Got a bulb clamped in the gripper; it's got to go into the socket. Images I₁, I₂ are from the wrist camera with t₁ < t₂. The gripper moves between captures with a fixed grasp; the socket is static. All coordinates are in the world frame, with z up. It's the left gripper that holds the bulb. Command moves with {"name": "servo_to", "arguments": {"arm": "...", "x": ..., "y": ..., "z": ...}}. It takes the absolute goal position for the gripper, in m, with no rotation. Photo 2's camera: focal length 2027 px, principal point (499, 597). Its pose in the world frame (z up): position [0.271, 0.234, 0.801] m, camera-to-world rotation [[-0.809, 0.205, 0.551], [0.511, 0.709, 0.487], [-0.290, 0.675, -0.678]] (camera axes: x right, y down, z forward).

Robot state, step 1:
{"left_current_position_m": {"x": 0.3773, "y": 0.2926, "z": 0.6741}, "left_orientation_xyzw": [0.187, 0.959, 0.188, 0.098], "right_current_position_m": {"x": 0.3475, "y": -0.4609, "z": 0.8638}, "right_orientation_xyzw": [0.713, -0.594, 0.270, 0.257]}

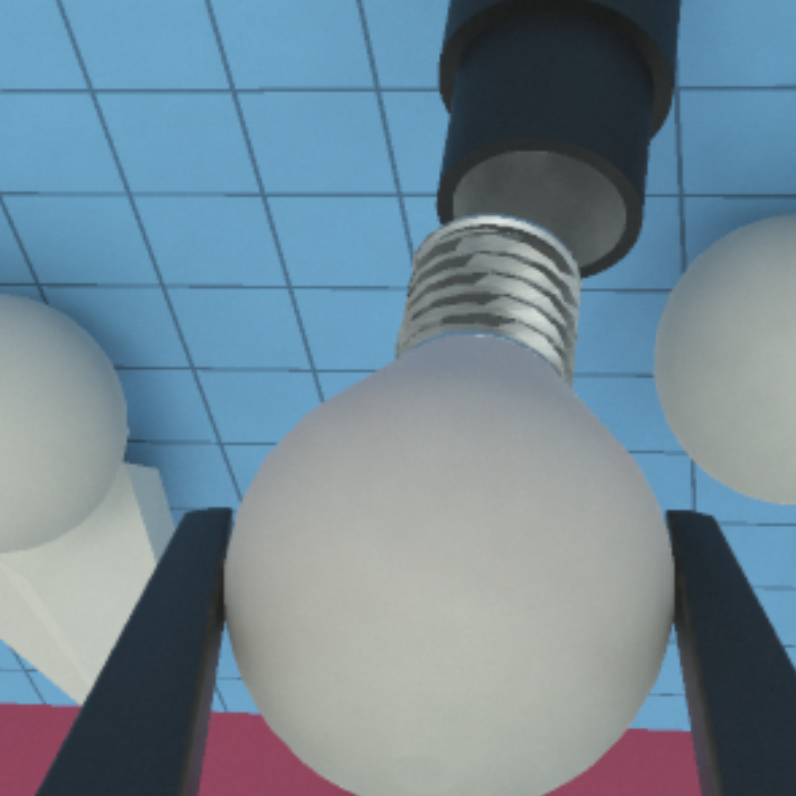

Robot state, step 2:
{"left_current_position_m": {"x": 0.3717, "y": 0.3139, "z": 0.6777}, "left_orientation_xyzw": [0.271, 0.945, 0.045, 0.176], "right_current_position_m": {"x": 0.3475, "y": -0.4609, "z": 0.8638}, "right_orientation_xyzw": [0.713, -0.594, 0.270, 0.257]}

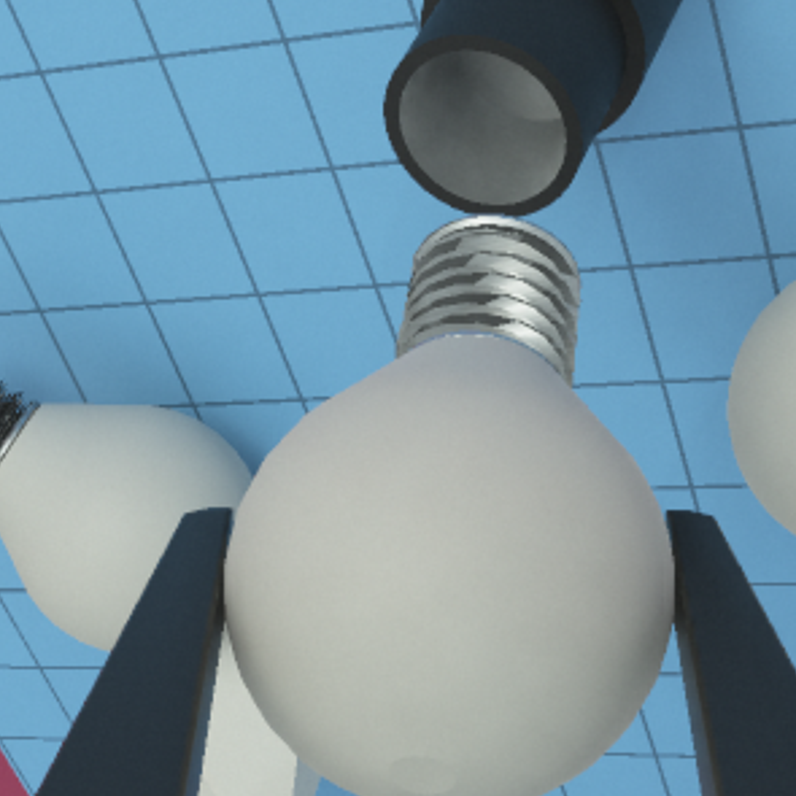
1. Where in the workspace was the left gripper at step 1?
{"x": 0.3773, "y": 0.2926, "z": 0.6741}
